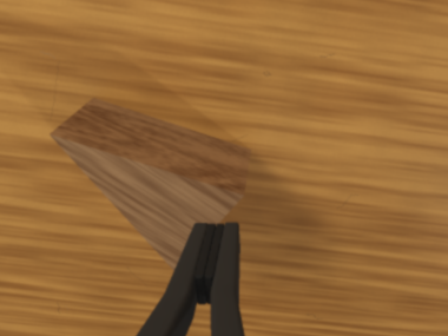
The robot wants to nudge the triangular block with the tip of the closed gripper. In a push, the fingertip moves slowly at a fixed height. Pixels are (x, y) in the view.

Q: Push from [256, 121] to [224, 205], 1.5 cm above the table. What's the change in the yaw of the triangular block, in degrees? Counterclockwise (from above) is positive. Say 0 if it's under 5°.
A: -44
